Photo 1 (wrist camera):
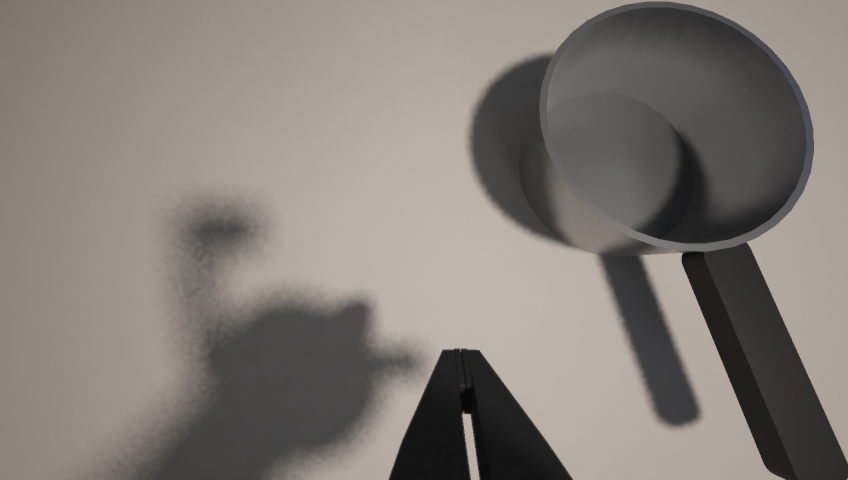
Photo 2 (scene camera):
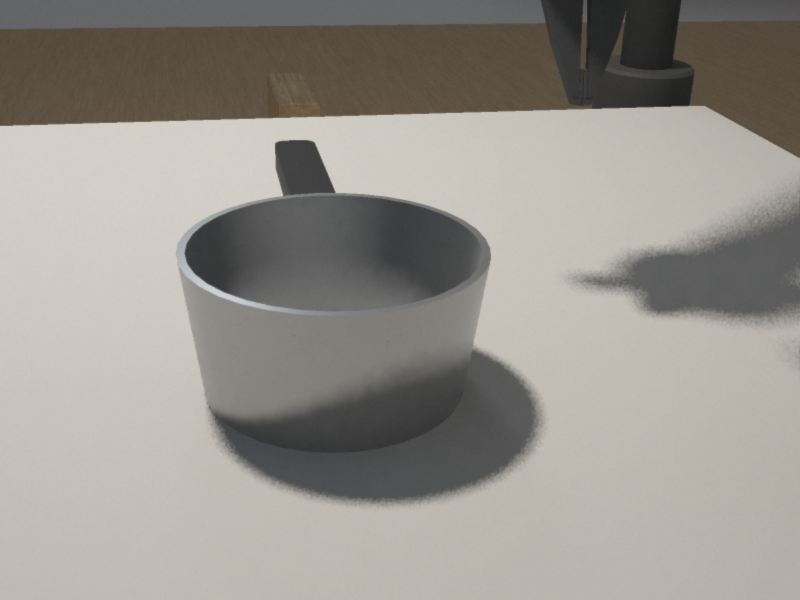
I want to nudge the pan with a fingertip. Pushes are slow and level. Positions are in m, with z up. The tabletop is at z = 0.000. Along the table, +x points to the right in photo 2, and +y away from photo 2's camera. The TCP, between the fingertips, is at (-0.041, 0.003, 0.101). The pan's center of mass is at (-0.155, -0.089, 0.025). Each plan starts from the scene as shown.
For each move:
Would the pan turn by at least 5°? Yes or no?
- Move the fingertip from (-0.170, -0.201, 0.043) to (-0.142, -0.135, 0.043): Yes
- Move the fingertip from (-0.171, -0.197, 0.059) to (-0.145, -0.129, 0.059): Yes
